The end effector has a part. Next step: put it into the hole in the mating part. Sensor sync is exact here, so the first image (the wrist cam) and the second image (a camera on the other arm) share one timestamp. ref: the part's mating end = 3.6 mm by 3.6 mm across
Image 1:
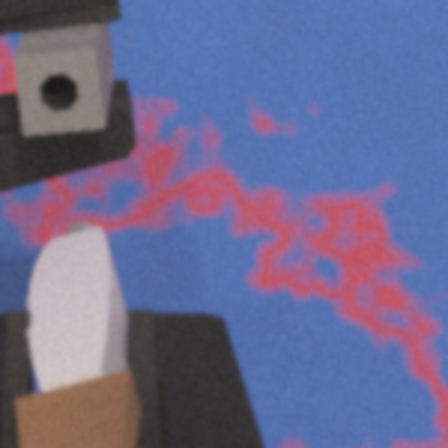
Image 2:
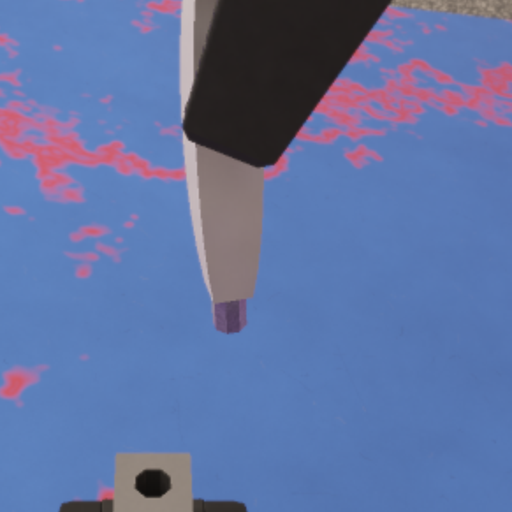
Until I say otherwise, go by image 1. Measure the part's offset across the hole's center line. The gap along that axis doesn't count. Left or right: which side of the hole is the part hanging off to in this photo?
right

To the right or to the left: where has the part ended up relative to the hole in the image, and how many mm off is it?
To the right, 6.0 mm

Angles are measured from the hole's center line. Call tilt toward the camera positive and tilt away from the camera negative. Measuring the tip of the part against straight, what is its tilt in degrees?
-6°

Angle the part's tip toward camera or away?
toward

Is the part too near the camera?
No

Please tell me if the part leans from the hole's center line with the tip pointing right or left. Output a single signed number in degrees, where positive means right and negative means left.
-2

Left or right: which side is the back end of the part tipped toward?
Right

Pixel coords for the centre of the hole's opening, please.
(59, 92)

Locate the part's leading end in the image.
(82, 238)

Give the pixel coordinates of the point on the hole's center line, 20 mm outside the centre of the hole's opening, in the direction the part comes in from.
(42, 150)

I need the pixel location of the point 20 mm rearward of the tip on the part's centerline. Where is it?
(80, 309)

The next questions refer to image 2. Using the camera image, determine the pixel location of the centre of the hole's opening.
(153, 482)

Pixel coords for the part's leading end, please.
(229, 324)

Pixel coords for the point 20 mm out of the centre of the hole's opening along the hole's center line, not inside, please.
(153, 362)

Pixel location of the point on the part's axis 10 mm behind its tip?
(226, 248)

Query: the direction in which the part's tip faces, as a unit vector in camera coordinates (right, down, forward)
[0.08, 0.87, 0.48]

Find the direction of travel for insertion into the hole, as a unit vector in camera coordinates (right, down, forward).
[0.00, 0.84, 0.54]

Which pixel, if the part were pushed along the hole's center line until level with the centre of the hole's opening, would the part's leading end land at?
(221, 461)

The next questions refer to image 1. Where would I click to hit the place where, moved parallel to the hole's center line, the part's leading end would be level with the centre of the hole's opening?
(95, 161)

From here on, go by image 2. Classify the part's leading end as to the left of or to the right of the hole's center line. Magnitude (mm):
8.5 mm right

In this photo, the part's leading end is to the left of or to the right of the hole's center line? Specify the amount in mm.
8.5 mm right

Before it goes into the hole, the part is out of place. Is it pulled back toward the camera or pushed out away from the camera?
Pushed out

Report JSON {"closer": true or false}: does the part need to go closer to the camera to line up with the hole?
{"closer": true}
